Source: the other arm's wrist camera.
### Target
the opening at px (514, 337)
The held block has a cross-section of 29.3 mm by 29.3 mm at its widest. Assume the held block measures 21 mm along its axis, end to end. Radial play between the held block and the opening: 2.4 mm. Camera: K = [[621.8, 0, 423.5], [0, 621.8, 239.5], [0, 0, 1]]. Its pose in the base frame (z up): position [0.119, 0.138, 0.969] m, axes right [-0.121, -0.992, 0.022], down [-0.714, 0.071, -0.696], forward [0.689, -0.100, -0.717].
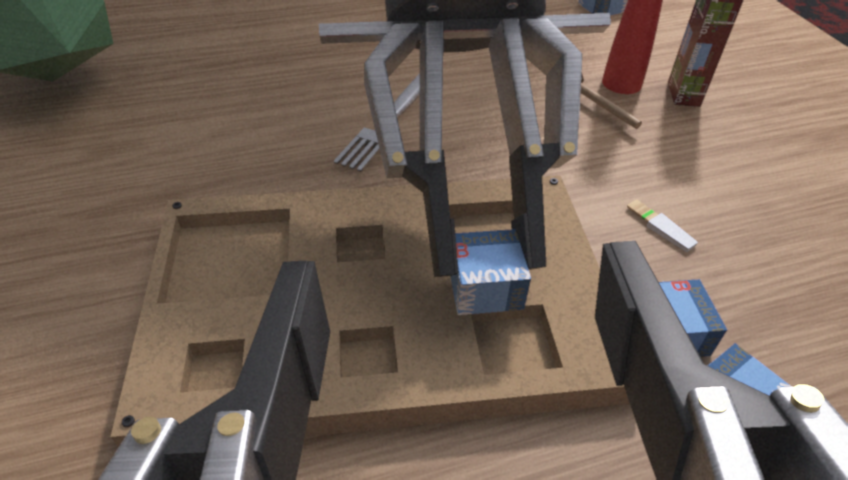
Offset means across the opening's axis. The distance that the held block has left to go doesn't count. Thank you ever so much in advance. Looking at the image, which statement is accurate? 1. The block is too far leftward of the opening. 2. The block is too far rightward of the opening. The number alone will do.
1
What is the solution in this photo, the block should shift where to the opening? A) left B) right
B
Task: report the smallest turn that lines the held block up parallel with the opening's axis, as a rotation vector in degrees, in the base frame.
[0, 0, 0]
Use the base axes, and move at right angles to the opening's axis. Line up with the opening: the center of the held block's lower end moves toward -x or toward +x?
-x
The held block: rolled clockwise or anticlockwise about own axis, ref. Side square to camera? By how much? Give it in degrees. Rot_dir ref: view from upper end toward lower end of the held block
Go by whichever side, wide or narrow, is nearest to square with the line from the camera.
17 deg anticlockwise
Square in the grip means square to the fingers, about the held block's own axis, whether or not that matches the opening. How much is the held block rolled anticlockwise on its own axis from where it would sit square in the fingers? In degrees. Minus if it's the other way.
0
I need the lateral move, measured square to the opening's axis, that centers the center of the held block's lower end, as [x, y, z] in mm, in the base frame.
[-22.0, -10.1, 0.0]
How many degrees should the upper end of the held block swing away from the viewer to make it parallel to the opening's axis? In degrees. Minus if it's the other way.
0
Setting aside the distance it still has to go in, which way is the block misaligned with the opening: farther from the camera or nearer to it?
Farther
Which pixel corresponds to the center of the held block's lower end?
(484, 286)
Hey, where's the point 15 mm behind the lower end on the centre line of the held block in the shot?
(488, 264)
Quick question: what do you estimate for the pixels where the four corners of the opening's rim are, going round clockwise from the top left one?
(469, 310), (543, 304), (563, 367), (484, 375)
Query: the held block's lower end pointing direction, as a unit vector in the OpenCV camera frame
[-0.02, 0.70, 0.72]
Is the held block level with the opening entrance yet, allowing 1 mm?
No
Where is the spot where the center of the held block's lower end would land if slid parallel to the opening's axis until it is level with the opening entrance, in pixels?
(482, 300)
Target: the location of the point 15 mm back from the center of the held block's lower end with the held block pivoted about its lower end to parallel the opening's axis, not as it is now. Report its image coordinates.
(488, 264)
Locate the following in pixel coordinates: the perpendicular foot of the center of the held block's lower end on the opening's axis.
(517, 324)
